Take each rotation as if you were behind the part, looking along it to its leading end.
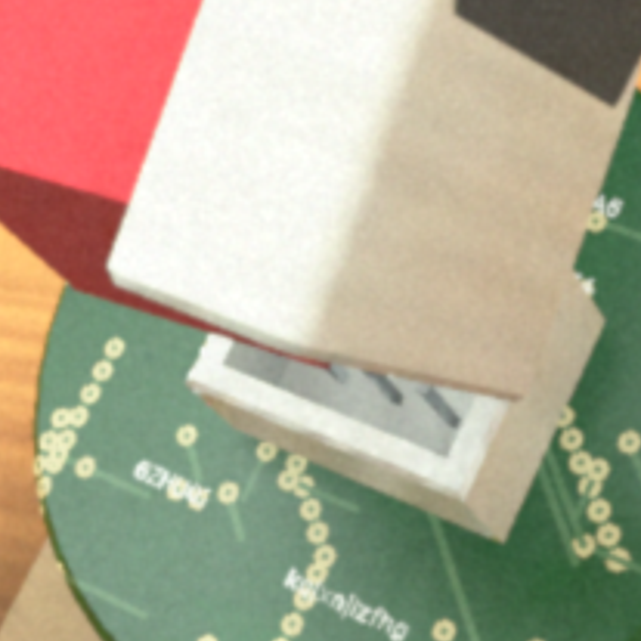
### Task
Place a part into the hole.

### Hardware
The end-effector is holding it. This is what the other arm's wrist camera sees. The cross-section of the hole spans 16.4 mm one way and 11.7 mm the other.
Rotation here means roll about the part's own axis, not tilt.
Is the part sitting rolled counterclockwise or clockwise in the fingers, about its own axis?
counterclockwise
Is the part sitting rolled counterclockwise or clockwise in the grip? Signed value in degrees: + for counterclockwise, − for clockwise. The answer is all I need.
4
